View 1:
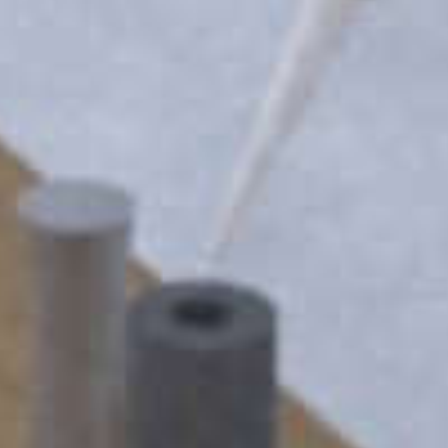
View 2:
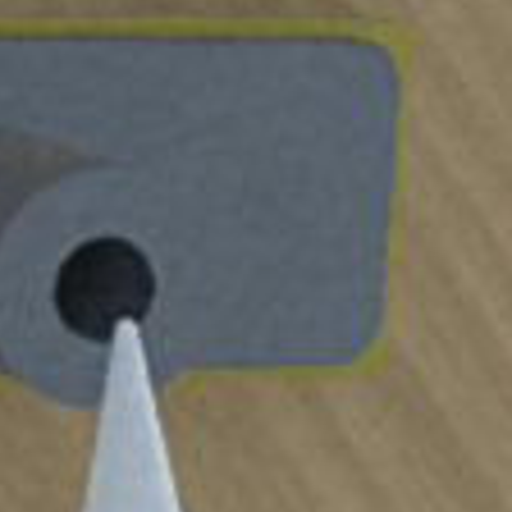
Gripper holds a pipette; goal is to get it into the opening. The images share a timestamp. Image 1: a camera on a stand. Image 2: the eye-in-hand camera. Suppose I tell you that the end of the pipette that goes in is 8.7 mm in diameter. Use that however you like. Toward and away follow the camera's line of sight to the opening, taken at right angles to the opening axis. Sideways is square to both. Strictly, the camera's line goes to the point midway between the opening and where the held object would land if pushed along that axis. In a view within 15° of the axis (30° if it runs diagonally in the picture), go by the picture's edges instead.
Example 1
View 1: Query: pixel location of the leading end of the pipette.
(205, 273)
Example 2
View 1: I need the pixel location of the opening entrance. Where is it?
(202, 313)
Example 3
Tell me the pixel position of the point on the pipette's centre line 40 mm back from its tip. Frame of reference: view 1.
(311, 49)
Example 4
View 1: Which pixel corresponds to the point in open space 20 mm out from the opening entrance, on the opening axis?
(203, 198)
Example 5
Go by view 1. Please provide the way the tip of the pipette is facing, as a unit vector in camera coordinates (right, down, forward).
[-0.36, 0.88, 0.31]
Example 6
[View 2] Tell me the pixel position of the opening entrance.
(104, 289)
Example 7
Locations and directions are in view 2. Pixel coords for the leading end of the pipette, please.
(126, 329)
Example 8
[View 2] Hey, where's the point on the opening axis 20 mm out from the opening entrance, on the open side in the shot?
(196, 336)
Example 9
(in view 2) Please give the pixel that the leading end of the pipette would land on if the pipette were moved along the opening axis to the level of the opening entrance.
(102, 315)
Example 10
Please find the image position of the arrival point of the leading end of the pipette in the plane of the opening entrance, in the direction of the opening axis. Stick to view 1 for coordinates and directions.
(205, 306)
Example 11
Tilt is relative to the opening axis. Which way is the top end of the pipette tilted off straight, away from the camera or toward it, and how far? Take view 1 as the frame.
Away from the camera, 6 degrees
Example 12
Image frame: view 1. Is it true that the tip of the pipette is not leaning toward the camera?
No
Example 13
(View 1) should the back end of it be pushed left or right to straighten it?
left
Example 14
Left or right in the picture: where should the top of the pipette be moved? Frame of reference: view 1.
Left
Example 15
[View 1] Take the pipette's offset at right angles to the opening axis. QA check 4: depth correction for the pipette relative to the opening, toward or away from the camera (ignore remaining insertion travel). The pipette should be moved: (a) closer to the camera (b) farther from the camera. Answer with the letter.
a
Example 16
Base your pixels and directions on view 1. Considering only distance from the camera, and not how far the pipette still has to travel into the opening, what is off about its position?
It is too far from the camera
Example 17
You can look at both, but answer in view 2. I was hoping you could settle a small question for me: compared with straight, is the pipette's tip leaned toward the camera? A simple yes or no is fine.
No
